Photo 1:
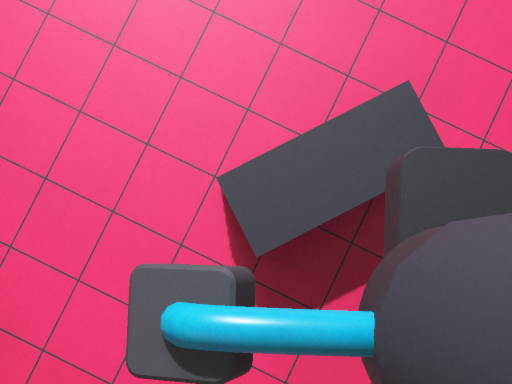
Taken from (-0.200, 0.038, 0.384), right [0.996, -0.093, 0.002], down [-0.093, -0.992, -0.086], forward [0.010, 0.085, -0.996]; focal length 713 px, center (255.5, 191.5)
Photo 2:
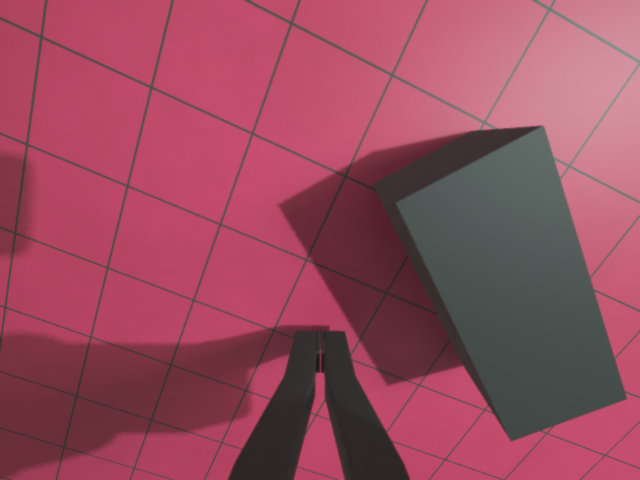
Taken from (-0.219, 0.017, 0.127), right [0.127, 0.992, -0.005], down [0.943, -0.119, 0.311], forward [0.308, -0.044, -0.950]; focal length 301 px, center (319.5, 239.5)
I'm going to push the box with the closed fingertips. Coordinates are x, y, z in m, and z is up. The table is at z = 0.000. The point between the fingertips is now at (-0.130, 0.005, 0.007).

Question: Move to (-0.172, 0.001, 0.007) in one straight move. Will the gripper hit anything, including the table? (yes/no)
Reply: no

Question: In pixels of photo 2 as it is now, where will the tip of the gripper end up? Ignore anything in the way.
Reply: (297, 260)

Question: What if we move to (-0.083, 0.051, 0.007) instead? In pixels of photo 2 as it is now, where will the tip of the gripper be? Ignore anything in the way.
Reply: (421, 408)
